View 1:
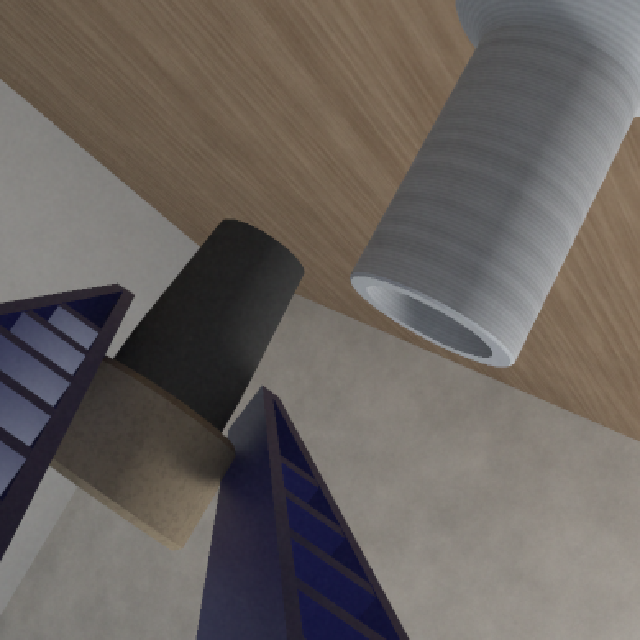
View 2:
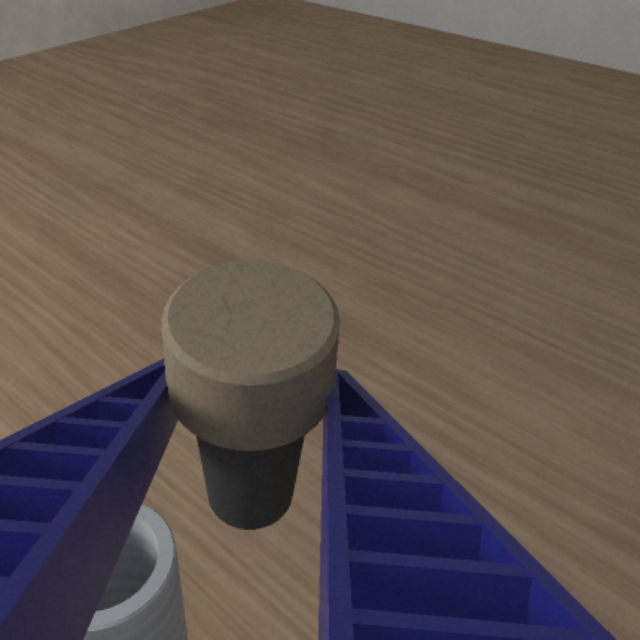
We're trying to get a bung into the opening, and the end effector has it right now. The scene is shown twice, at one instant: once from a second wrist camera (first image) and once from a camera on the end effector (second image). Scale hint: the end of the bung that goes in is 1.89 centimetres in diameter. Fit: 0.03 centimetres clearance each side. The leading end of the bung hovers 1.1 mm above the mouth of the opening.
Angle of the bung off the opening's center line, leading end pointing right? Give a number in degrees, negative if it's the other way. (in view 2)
-1

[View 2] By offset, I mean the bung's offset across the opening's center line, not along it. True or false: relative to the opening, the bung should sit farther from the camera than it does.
False

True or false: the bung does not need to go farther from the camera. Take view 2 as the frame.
True

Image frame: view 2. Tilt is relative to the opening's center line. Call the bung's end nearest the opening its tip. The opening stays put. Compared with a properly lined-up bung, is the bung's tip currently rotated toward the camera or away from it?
The tip is rotated 7° away from the camera.

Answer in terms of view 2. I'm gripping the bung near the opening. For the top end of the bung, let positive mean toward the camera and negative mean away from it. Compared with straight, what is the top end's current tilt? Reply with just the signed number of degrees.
7
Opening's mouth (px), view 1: (427, 321)
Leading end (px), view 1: (261, 248)
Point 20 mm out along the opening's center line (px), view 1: (361, 448)
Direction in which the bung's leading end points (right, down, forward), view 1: [0.54, -0.77, 0.35]
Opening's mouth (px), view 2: (99, 558)
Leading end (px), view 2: (250, 491)
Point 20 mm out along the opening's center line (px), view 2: (82, 472)
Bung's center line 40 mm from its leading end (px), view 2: (251, 330)
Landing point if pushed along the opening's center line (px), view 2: (250, 495)
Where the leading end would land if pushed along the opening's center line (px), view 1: (265, 242)
